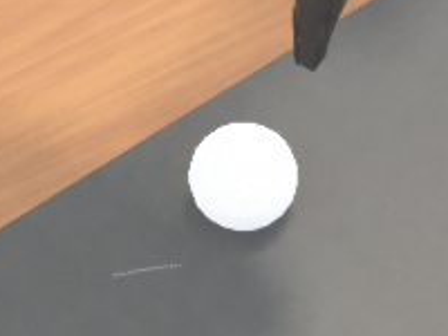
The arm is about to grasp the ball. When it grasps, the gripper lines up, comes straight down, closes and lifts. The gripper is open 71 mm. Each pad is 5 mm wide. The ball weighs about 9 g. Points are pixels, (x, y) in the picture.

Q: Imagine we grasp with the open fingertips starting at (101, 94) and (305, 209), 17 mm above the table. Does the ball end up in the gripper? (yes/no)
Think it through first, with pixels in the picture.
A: Way in: clear.
The fingers overlap it by 13 mm from their tips.
Width at the pads: 29 mm
Once gripped, the pads press on it about 10° from head-on.
Weight: about 9 g
Center of mass: (243, 176), 0 mm horizontally from the middle of where it's gripped
The pads can hold that.
Answer: yes
